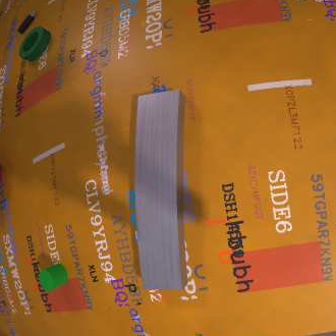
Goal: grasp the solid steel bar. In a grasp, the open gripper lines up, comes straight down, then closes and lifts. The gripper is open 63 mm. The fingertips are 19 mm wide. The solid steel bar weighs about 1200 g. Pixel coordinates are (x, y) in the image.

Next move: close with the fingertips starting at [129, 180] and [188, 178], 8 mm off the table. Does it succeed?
Yes
